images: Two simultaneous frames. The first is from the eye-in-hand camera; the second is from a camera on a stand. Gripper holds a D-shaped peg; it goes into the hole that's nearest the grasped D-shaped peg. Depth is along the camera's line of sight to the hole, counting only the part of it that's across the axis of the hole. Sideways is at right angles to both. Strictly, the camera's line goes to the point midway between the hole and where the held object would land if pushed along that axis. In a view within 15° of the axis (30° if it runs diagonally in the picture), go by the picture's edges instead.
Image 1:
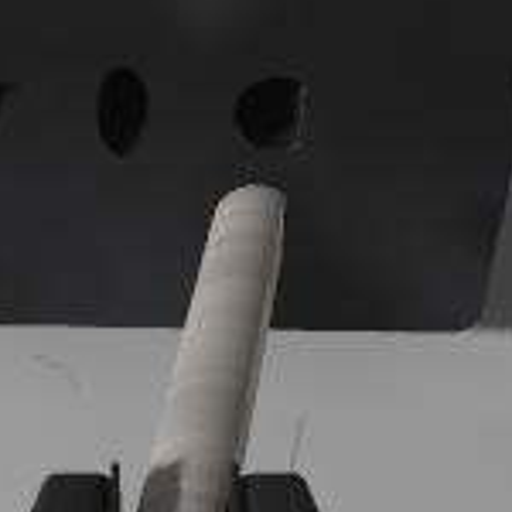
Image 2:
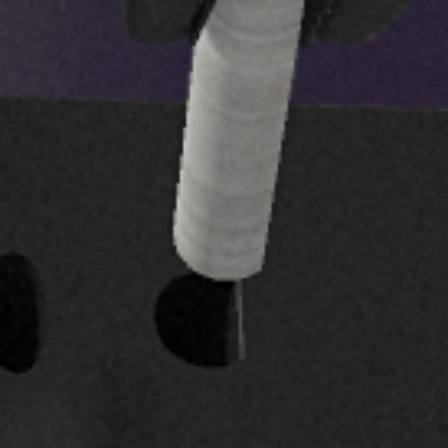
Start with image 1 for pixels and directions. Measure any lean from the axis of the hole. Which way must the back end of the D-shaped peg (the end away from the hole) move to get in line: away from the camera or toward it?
Away from the camera
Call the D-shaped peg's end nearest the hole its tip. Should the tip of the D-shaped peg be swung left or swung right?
It should be swung left.
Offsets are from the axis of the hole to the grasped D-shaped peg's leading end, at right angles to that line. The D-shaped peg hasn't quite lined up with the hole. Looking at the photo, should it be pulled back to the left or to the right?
It should be pulled back to the right.
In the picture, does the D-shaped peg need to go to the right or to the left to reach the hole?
It needs to go to the right.
